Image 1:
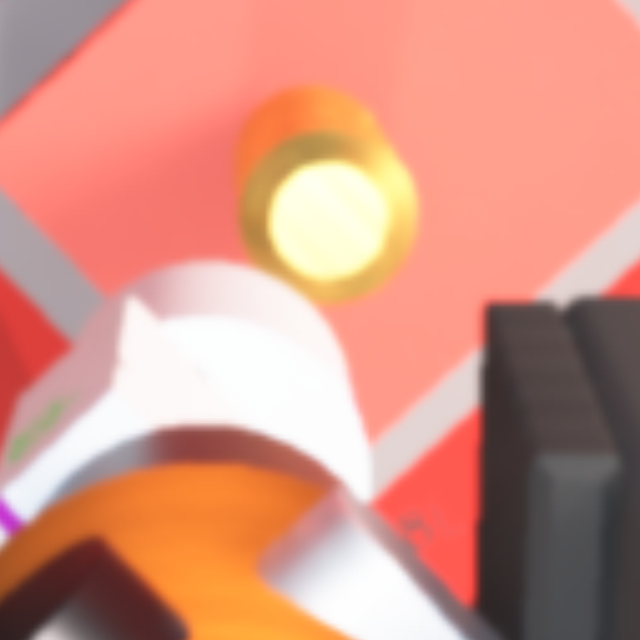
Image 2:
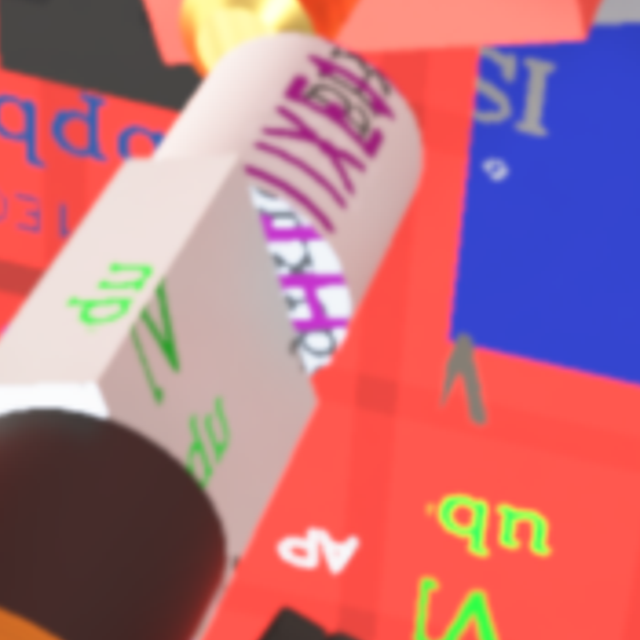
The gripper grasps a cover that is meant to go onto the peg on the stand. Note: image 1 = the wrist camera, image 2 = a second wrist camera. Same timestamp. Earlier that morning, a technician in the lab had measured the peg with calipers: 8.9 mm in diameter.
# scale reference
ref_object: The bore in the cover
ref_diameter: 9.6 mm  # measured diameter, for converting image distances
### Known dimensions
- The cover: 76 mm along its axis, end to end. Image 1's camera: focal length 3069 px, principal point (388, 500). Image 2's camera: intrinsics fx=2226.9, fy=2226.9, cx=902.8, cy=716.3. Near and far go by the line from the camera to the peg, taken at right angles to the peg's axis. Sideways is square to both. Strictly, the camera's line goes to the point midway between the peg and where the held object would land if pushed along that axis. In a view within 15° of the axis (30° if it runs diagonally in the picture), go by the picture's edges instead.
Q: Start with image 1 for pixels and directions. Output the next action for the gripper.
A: Shift the cover 6.1 mm to the right and 6.4 mm toward the top of the picture. Then push it straight on.
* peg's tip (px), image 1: (328, 221)
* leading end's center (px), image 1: (205, 402)
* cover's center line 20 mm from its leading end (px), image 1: (205, 497)
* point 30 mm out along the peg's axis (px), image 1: (357, 315)
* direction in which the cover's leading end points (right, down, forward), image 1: [-0.06, -0.21, 0.98]
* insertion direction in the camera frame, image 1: [-0.06, -0.21, 0.98]
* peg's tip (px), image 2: (241, 50)
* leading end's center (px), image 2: (313, 136)
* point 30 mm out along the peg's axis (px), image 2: (75, 295)
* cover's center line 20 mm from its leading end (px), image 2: (207, 317)
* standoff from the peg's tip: 14.0 mm
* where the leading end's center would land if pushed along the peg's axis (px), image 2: (373, 33)
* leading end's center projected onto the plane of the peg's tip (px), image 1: (205, 351)
